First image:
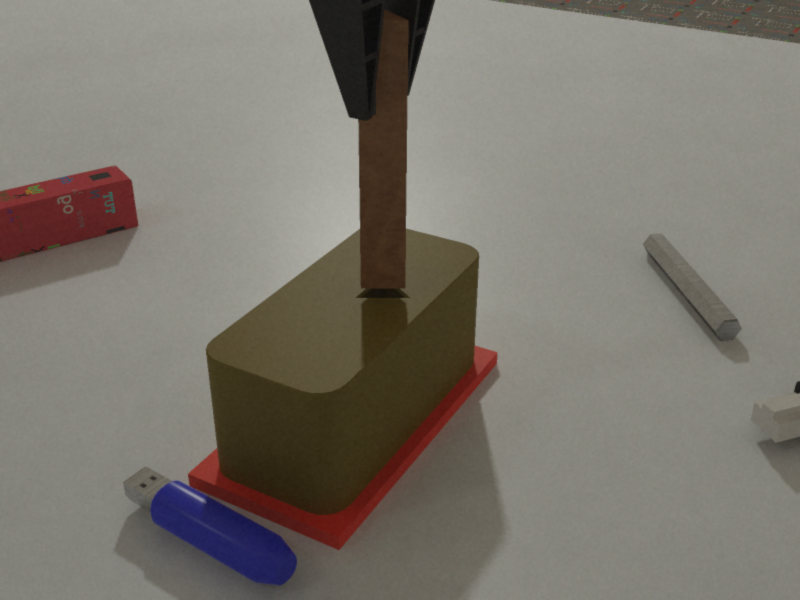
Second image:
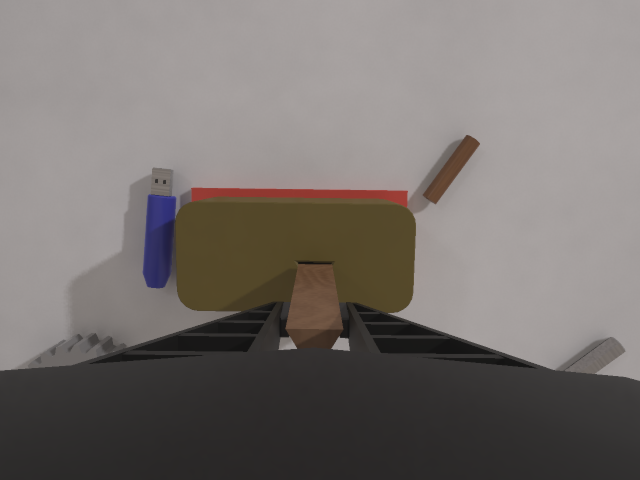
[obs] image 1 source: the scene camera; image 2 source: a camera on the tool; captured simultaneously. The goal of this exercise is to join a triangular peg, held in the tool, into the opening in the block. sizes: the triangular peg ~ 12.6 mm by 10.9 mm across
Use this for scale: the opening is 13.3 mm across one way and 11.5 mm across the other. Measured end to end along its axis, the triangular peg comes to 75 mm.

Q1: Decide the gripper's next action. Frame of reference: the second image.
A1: It's lined up and straight, so slide it straight in.

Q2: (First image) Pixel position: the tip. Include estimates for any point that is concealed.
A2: [383, 281]

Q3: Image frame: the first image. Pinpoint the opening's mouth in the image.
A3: [382, 289]

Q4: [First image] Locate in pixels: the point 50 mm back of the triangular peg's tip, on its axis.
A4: [382, 114]

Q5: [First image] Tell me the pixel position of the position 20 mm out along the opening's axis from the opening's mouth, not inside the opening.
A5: [382, 227]

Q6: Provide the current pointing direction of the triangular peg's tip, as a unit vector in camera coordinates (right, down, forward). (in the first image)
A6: [0.00, 0.86, 0.51]

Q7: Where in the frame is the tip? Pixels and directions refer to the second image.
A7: [315, 273]

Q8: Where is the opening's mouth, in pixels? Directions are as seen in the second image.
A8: [314, 272]

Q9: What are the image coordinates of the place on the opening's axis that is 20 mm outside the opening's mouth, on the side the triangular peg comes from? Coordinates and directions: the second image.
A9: [314, 284]

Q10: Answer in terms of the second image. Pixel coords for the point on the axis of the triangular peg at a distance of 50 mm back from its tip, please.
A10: [314, 312]

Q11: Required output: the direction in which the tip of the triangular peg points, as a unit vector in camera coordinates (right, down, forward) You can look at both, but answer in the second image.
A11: [-0.01, -0.14, 0.99]

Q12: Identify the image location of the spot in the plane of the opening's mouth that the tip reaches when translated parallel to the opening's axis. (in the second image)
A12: [315, 272]

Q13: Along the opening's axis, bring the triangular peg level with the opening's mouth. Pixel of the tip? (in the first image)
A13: [383, 289]
